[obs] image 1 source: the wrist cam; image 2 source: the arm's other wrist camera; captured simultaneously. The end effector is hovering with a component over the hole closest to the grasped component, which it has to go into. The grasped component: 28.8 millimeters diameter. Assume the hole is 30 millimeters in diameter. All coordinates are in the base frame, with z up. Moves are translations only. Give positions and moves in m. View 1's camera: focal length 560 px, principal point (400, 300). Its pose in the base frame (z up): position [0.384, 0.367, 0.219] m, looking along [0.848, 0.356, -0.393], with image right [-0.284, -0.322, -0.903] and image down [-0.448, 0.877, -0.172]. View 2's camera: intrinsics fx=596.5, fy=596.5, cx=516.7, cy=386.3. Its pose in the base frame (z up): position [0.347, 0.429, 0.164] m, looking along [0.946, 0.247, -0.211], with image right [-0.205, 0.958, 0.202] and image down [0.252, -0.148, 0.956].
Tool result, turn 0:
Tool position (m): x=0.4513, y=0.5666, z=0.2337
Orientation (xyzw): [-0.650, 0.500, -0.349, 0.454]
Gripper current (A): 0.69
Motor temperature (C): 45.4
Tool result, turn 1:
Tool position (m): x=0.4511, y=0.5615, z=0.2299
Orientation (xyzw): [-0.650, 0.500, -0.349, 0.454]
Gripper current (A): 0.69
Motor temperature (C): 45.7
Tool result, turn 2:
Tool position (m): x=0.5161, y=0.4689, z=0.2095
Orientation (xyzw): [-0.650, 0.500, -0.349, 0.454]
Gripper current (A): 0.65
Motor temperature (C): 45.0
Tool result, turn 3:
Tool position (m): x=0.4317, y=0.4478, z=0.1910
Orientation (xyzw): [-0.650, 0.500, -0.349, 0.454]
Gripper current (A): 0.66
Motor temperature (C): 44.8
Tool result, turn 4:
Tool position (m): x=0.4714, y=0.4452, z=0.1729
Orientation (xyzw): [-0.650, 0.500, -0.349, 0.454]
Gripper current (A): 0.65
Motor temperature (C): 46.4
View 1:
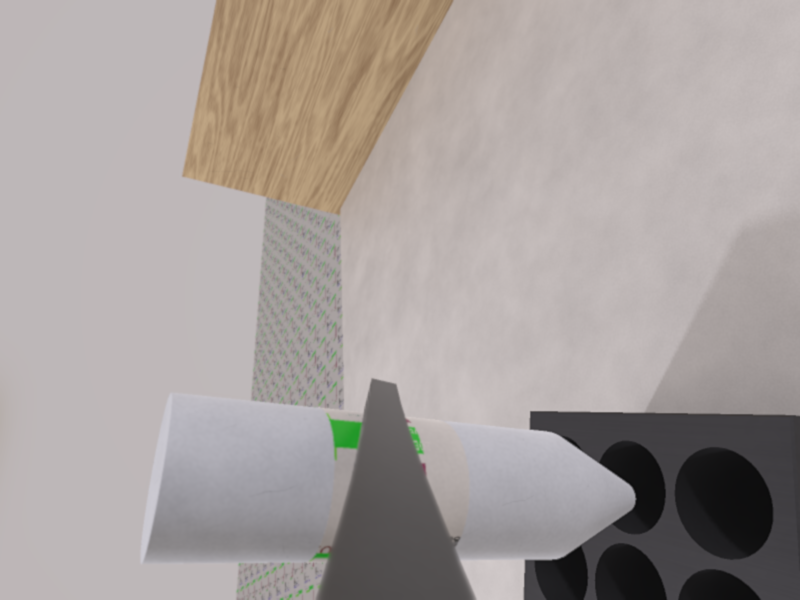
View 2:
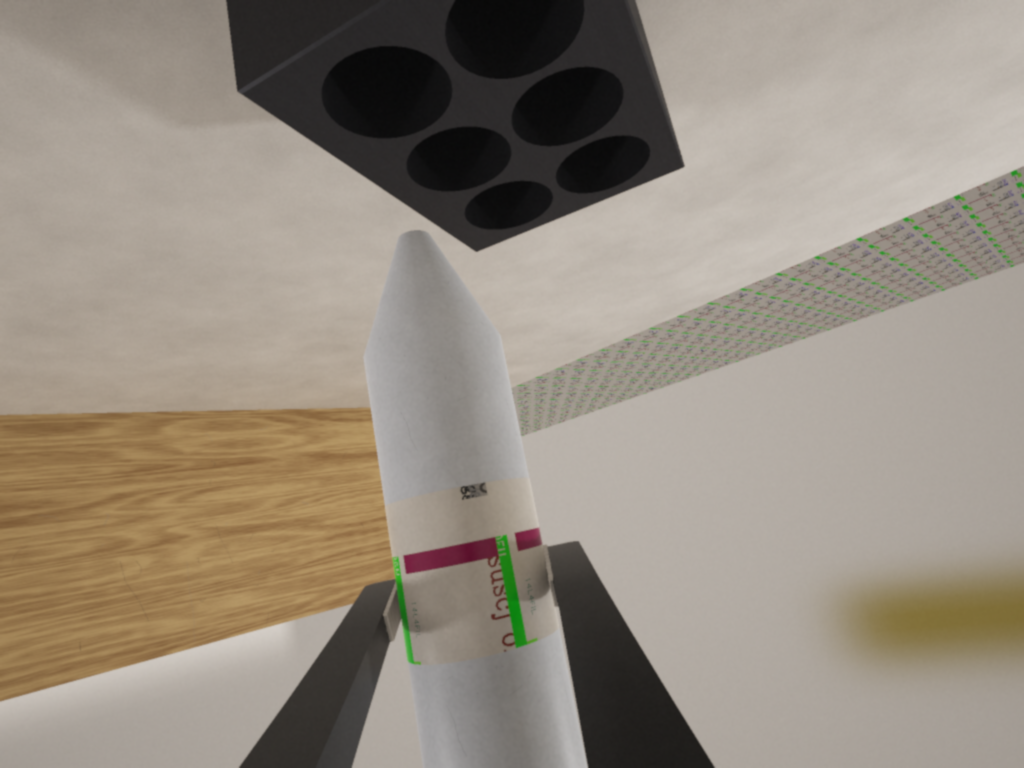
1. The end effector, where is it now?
x=0.4714, y=0.4452, z=0.1729

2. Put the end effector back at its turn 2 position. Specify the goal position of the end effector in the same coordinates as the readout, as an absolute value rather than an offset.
x=0.5161, y=0.4689, z=0.2095

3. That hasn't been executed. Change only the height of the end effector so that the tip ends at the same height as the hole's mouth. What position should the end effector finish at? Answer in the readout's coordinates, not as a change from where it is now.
x=0.4714, y=0.4452, z=0.1365
